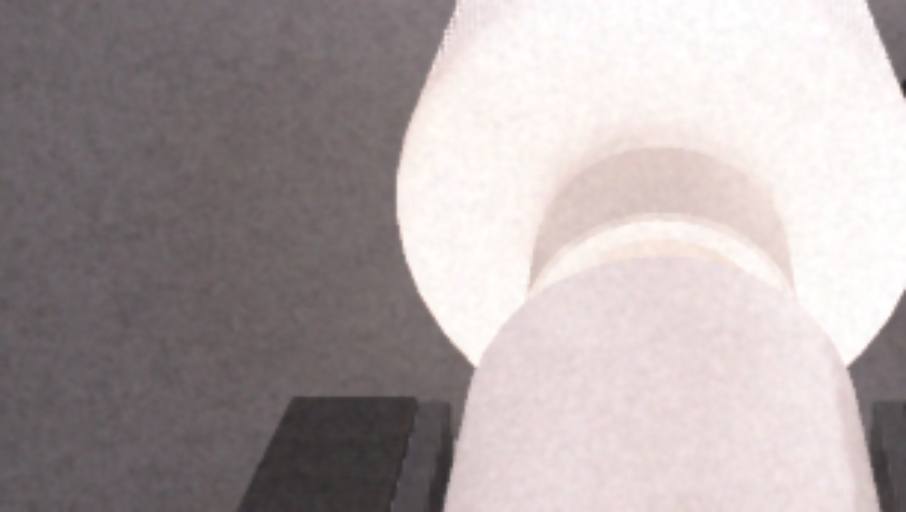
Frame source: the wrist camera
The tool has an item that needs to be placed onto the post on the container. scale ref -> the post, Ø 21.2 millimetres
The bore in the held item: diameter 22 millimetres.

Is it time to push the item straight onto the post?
Yes. It's lined up and straight, so push it straight on.

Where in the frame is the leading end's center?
(661,426)

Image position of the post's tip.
(661,341)

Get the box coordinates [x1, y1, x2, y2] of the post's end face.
[526, 221, 796, 456]

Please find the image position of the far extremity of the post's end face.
(661,456)

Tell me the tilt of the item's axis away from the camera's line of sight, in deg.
41

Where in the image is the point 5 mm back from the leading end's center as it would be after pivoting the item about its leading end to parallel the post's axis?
(661,483)

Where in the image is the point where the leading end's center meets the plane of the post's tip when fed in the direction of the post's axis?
(661,337)
